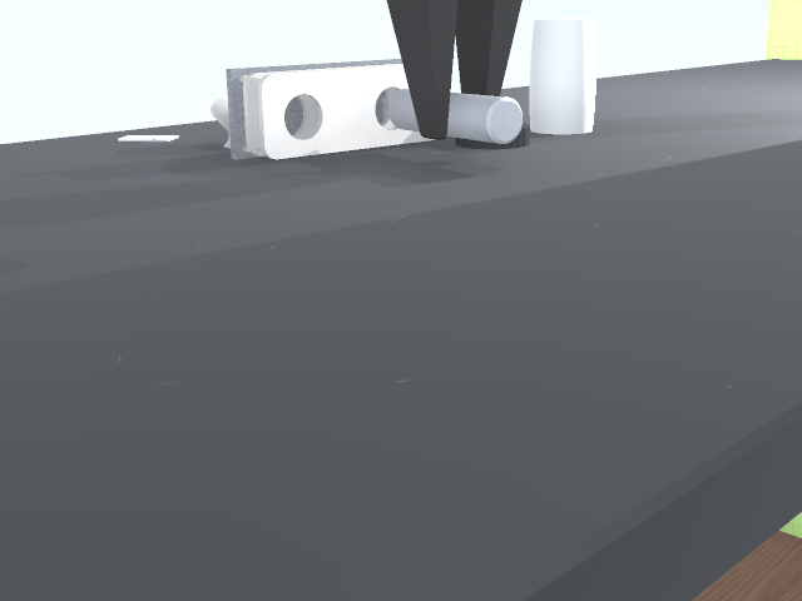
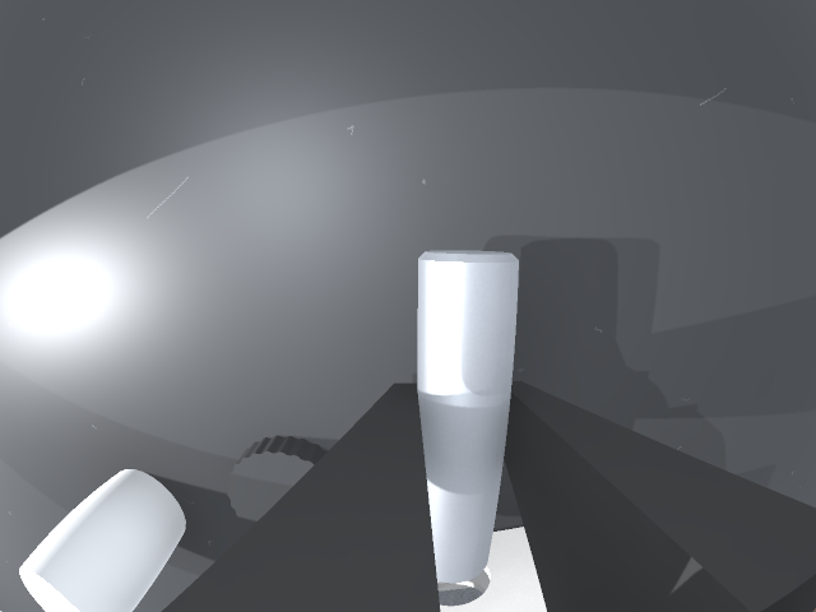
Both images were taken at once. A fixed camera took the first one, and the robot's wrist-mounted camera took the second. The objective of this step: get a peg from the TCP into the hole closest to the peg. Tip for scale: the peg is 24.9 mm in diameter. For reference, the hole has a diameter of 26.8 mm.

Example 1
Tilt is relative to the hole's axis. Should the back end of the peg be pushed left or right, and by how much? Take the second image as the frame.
Left, 6°

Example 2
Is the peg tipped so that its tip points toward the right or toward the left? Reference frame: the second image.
Its tip points toward the left.

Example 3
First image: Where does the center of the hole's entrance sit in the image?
(392, 108)

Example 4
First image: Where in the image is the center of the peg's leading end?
(404, 109)

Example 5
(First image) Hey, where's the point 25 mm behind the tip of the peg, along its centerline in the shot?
(426, 111)

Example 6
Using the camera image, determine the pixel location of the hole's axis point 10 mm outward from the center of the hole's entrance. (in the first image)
(402, 109)

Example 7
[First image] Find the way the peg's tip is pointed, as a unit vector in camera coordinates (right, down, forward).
[-0.54, -0.22, 0.82]

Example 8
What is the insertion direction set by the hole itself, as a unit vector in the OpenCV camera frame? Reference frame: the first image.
[-0.62, -0.21, 0.75]

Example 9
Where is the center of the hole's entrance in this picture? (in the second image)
(453, 578)

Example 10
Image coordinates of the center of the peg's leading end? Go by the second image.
(451, 559)

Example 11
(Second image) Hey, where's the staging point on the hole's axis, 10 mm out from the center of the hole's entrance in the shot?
(452, 561)

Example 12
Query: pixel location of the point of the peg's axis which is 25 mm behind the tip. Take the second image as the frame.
(456, 507)

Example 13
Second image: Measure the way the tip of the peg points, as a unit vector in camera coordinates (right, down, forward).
[0.00, 0.98, 0.18]

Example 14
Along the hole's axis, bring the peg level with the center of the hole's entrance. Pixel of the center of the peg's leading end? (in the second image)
(453, 579)

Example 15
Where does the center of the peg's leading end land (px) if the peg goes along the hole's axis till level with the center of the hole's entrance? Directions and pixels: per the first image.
(392, 107)
